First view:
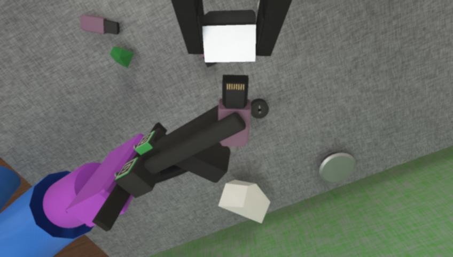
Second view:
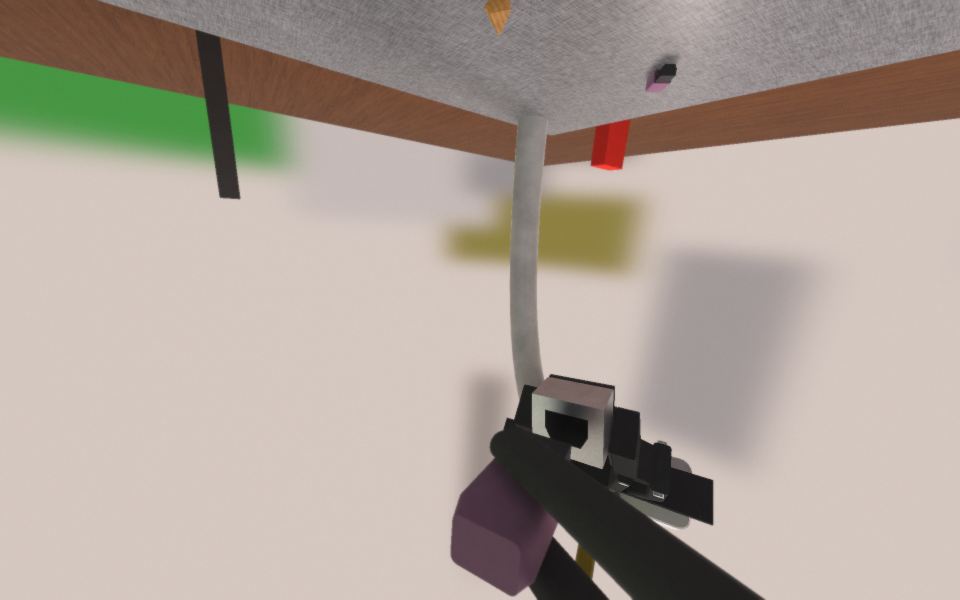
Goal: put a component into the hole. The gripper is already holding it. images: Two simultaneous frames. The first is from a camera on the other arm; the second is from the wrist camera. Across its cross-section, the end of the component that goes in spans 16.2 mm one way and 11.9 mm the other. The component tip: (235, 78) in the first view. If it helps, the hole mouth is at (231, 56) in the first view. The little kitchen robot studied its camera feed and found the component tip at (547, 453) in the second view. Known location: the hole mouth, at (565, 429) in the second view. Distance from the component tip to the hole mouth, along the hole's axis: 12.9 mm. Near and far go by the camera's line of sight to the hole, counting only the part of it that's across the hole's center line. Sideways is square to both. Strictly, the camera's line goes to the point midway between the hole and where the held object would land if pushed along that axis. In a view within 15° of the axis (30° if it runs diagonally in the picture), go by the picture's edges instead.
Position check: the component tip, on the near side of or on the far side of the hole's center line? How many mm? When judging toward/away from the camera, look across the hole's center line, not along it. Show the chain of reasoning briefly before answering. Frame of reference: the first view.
The first view: tip at (235, 78), hole at (231, 56)
The second view: tip at (547, 453), hole at (565, 429)
Let g be the gap along the axis, d the offset away from the first view's camera, and s the offset to the right in the first view
s ≈ 2.3 mm
In the first view it looks 13.3 mm out along the axis: 0.97 g - 0.24 d = 13.3
In the second view it looks 10.5 mm out along the axis: 0.58 g - 0.75 d + 0.31 s = 10.5
Solving: g = 13.0 mm, d = -3.0 mm
Final answer: near side, 3.0 mm
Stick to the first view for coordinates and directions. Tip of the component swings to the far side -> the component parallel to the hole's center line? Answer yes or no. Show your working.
Tip at (235, 78)
30 mm back along its center line: (234, 119)
If it were straight, that would be at (236, 122)
The difference has a component of 2.8 px to the far side
At about 0.68 px/mm, that's 2.8 / 0.68 = 4.1 mm
Its tail end leans asin(4.1 / 30) = 8° that way, so its tip points to the near side
Final answer: yes
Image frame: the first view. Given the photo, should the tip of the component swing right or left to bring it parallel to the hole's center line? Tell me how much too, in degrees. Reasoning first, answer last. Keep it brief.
Tip at (235, 78)
30 mm back along its center line: (234, 119)
If it were straight, that would be at (236, 122)
The difference has a component of 2.2 px left
At about 1.47 px/mm, that's 2.2 / 1.47 = 1.5 mm
Its tail end leans asin(1.5 / 30) = 3° that way, so its tip points right
Final answer: left, 3 degrees
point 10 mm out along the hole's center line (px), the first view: (231, 72)
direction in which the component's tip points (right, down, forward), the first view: [0.02, -0.78, -0.62]
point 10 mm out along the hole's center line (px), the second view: (557, 443)
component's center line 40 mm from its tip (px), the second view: (500, 526)
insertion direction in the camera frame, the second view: [0.53, -0.16, 0.83]
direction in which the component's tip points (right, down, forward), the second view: [0.48, -0.03, 0.87]
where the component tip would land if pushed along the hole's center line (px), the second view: (559, 434)
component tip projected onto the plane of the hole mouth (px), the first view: (235, 57)
